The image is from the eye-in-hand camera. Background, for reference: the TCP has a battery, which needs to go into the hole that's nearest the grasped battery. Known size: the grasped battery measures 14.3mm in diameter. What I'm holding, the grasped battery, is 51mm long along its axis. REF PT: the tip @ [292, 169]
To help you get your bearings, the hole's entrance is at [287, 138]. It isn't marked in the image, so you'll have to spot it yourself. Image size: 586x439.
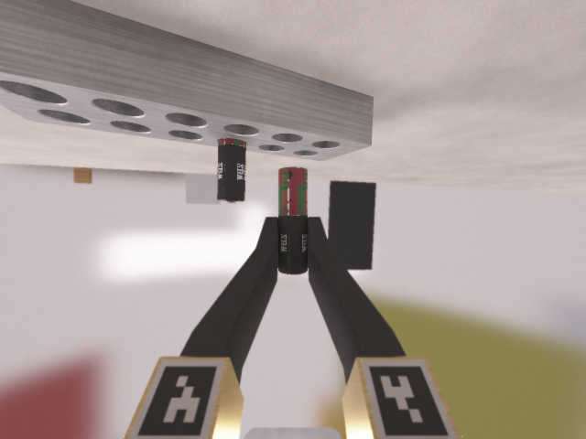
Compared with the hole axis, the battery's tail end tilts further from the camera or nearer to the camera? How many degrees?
0°
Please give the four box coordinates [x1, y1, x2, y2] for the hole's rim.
[272, 133, 302, 143]
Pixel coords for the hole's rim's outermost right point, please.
[302, 139]
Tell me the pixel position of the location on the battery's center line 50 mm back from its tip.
[292, 271]
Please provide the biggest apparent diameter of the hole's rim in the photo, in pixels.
31 px
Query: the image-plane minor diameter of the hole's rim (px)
9 px
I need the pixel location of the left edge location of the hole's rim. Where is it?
[272, 138]
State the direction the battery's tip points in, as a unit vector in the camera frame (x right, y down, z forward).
[0.00, -1.00, -0.05]
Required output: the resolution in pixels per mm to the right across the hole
2.1
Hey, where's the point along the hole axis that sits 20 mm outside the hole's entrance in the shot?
[286, 180]
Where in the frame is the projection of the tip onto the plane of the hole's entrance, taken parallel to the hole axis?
[293, 138]
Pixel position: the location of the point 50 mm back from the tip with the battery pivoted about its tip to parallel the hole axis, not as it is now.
[289, 271]
